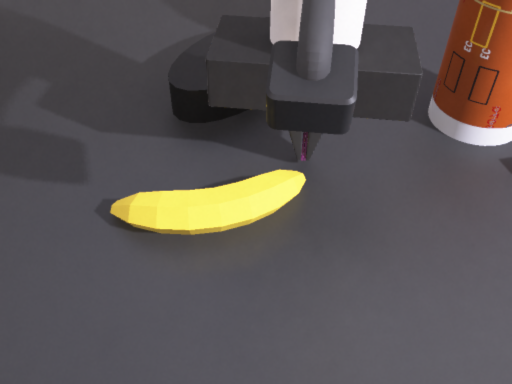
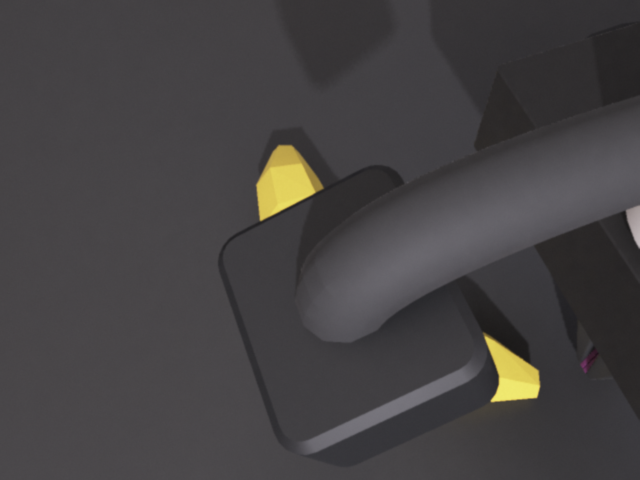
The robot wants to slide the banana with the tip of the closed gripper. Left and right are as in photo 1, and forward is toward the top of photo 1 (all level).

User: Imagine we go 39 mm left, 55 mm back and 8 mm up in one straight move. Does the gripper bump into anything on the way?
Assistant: Yes
